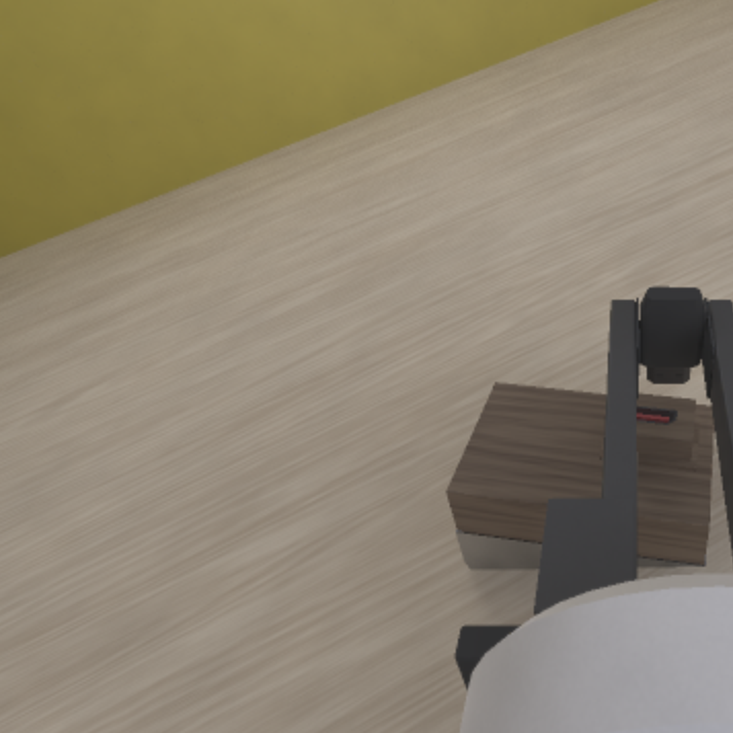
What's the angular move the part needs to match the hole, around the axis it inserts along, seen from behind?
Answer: 8 degrees clockwise

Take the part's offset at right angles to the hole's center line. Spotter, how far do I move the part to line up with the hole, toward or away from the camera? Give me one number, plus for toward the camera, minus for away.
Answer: +5.8 mm

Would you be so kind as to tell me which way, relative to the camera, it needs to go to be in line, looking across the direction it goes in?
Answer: Toward the camera

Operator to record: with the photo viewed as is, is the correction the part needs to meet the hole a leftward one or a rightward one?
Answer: Leftward

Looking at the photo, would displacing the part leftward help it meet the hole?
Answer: Yes
